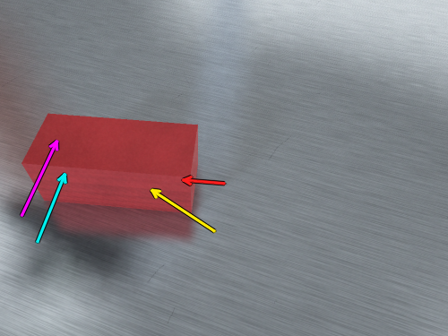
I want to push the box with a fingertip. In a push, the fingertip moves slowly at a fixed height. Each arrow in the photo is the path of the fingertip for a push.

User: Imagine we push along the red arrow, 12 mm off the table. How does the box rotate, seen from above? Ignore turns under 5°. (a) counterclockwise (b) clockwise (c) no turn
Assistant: c
